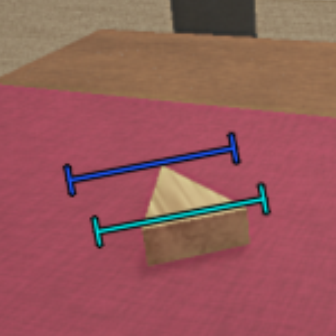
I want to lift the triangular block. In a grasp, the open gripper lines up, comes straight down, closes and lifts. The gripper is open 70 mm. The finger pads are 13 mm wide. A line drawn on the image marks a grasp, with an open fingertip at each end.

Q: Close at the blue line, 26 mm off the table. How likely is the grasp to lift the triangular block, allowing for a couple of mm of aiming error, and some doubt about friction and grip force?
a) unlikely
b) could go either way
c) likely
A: a
